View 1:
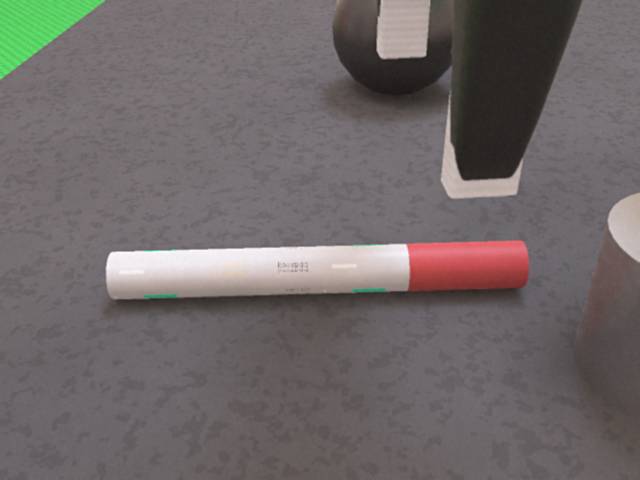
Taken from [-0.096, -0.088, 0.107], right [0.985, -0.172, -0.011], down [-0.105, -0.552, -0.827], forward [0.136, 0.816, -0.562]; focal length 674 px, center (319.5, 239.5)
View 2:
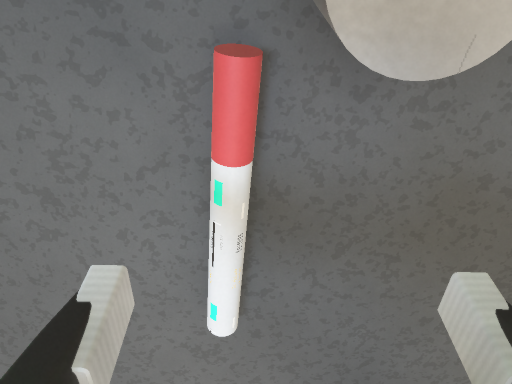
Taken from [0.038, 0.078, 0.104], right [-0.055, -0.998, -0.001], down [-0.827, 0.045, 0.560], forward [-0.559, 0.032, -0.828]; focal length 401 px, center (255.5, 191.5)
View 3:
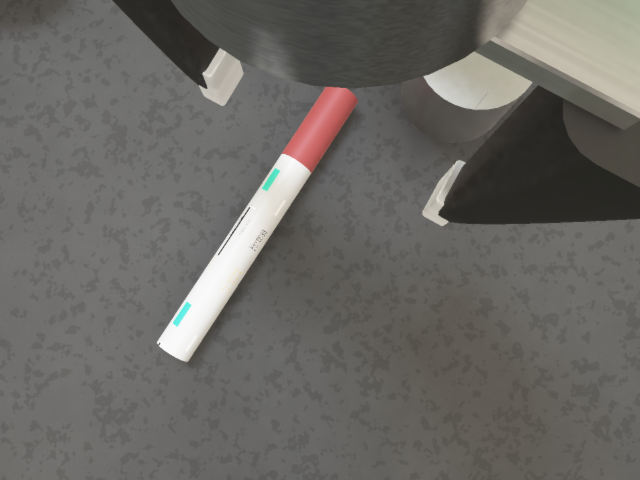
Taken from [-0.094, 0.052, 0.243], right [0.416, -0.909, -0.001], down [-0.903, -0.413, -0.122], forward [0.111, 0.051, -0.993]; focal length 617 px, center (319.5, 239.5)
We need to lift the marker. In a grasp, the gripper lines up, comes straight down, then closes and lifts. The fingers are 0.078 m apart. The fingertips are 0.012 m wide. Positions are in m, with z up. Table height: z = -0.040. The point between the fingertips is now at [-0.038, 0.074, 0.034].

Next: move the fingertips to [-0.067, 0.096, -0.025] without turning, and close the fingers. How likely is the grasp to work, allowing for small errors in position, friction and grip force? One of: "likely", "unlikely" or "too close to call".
unlikely

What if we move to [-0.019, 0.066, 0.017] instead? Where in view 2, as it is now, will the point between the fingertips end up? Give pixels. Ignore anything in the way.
[315, 188]

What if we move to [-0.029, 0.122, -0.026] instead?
[145, 151]

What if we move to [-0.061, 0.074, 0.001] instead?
[283, 263]
